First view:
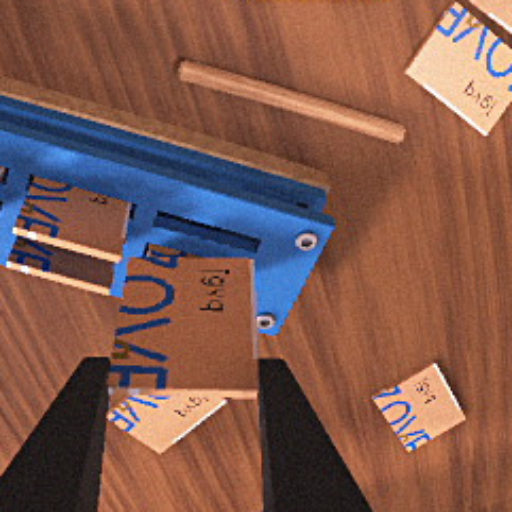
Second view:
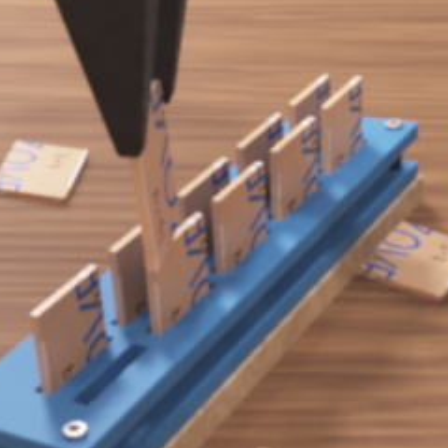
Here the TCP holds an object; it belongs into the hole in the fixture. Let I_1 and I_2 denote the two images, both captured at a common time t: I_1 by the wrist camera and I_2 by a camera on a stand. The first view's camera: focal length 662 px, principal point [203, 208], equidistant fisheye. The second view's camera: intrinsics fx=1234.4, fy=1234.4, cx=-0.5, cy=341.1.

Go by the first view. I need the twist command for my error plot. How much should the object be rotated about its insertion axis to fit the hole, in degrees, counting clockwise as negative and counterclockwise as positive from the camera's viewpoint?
-18°
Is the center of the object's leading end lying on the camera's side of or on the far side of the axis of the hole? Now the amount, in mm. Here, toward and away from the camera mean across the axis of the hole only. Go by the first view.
camera's side, 14 mm
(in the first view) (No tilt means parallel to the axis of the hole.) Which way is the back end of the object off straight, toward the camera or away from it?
Away from the camera, by 4°.
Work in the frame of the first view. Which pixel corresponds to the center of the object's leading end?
[191, 261]
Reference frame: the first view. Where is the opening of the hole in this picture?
[207, 232]
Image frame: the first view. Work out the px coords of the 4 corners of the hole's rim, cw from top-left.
[158, 211], [261, 240], [255, 253], [153, 225]
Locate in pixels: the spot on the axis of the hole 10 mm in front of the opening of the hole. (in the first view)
[207, 257]
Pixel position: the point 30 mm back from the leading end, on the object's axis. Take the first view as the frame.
[183, 383]
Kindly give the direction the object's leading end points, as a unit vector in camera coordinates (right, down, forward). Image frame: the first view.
[0.03, -0.59, 0.81]
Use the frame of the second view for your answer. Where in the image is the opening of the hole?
[111, 372]
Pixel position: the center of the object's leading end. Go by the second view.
[165, 246]
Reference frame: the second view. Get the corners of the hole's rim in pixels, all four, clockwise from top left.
[70, 400], [133, 342], [149, 346], [87, 405]
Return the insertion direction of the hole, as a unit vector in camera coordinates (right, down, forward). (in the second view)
[0.15, 0.85, 0.50]
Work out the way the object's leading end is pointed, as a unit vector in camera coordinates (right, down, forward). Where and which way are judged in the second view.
[0.20, 0.87, 0.45]
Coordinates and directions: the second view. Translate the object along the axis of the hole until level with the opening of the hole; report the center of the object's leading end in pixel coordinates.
[176, 367]
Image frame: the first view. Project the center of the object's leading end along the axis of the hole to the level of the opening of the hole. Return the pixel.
[194, 182]
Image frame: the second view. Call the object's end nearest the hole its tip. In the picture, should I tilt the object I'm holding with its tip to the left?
Yes
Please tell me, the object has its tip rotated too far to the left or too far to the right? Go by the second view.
Too far to the right.
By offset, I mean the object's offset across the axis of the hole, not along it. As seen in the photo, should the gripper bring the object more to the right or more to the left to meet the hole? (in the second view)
It should bring it more to the left.
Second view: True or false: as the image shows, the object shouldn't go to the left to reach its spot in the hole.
False
